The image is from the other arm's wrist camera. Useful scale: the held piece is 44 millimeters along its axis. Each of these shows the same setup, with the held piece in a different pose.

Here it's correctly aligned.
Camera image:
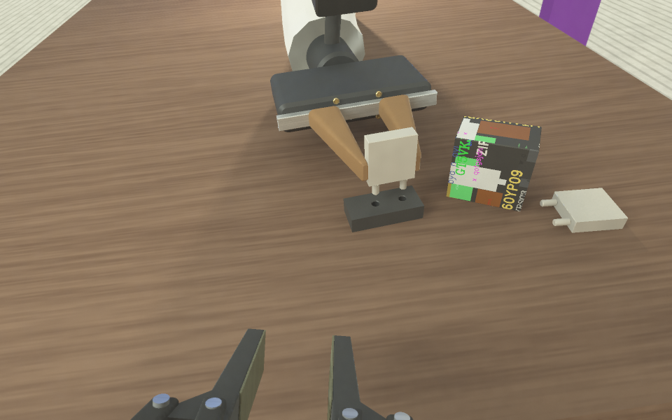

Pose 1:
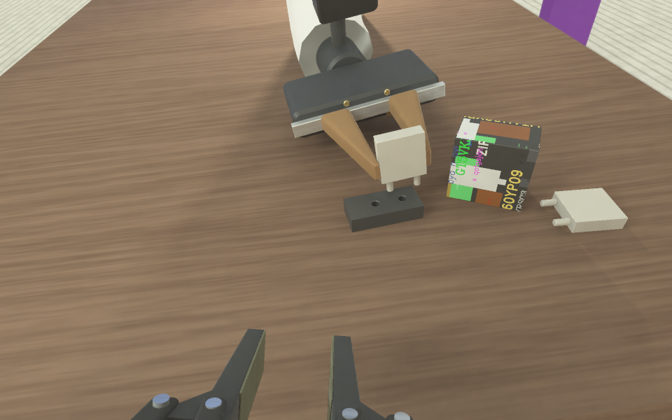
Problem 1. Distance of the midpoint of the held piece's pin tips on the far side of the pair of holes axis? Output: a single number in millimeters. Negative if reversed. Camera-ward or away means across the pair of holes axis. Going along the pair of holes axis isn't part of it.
11.8
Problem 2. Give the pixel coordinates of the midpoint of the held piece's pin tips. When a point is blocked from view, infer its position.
(403, 187)
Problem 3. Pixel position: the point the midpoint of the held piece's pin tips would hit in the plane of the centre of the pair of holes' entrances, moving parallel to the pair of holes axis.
(403, 190)

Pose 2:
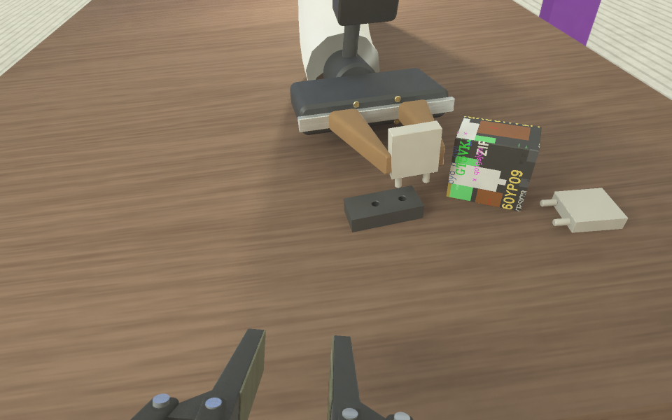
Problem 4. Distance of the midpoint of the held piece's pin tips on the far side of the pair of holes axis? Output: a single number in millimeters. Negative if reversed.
6.5
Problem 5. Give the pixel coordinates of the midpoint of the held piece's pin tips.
(412, 183)
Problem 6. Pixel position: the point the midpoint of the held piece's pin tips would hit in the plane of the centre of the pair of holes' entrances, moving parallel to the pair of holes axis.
(411, 195)

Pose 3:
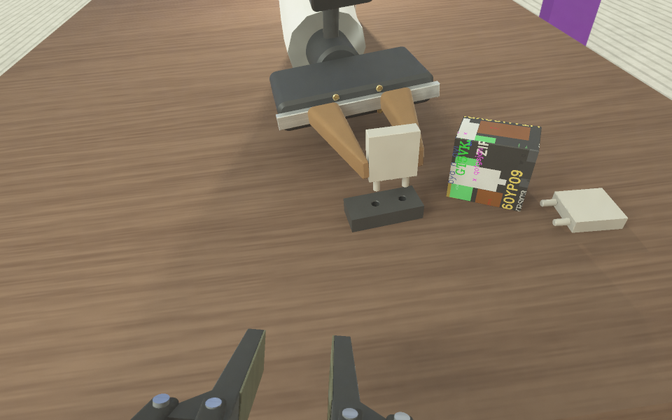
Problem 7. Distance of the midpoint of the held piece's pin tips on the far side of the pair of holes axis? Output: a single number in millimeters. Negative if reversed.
-3.3
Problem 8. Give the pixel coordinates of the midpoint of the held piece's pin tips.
(390, 187)
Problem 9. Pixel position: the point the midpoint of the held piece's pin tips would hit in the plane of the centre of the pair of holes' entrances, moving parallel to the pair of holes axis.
(390, 203)

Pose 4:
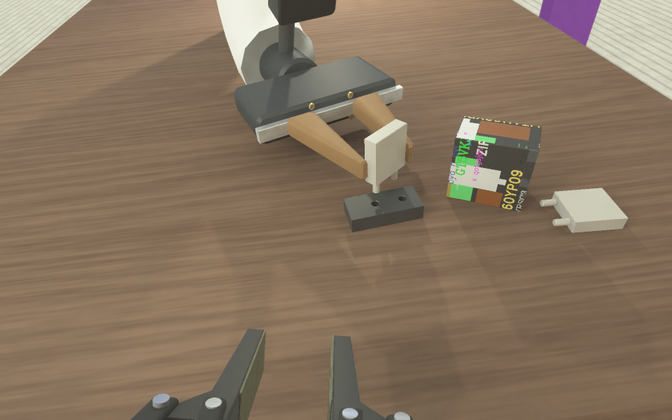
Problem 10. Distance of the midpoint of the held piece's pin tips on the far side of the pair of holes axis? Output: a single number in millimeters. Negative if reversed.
10.0
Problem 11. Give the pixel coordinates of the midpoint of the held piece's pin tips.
(385, 185)
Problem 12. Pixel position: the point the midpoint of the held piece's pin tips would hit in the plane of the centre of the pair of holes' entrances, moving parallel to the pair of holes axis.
(385, 191)

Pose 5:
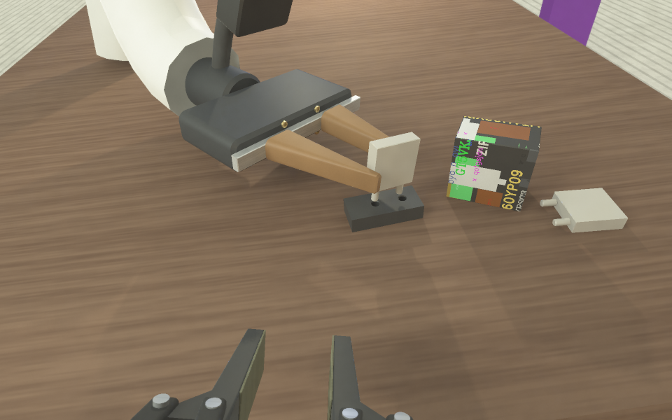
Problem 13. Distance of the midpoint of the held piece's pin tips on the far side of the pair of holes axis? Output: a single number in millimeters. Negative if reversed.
-2.2
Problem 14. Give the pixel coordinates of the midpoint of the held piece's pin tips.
(386, 196)
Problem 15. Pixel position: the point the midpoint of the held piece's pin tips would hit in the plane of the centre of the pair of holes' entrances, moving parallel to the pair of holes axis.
(386, 202)
